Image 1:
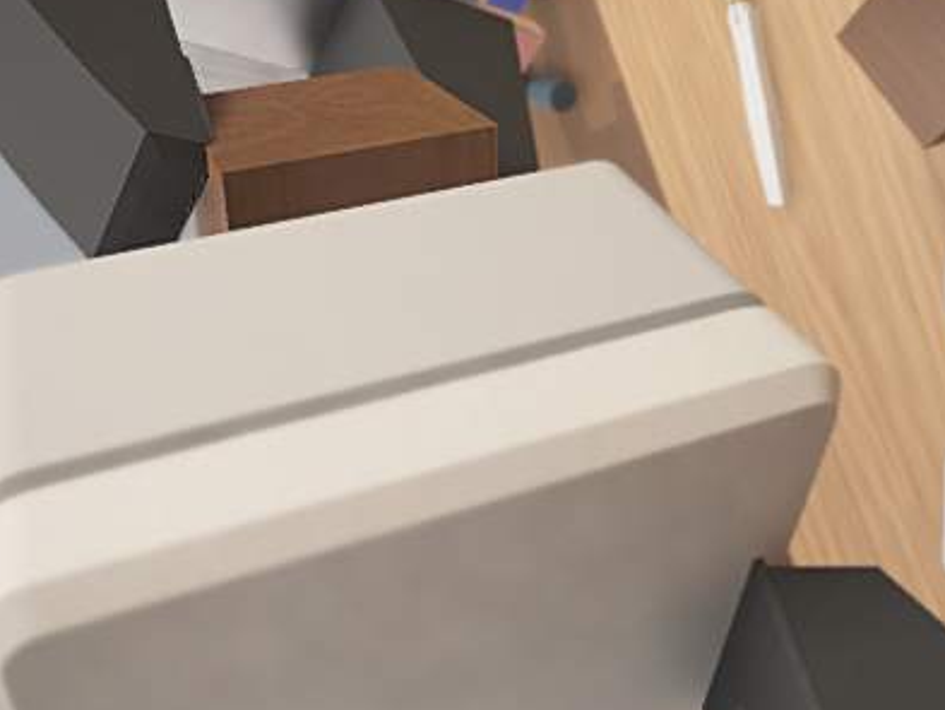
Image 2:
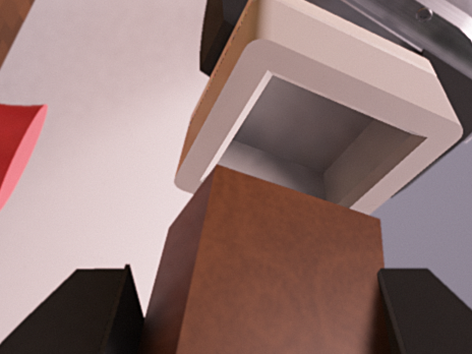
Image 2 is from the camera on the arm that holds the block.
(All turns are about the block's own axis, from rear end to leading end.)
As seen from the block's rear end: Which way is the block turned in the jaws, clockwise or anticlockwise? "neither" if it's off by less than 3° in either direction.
clockwise

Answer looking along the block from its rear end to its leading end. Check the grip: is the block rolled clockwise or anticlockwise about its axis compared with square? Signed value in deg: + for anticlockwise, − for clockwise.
-24
